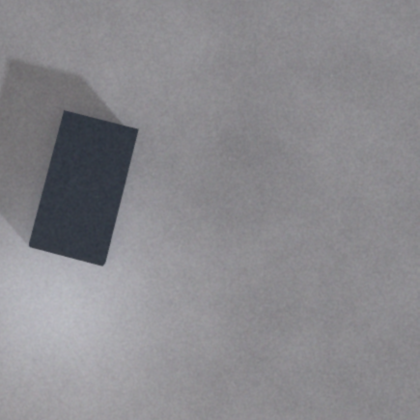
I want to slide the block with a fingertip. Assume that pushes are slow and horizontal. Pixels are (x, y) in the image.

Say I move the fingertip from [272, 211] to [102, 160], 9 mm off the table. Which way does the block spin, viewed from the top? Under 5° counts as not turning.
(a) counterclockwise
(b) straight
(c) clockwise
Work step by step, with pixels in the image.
In the image, it goes mostly left.
The center of mass is at [83, 188].
The push's line passes above the center of mass.
Pushing left, above the center of mass, turns it counterclockwise.
Answer: a
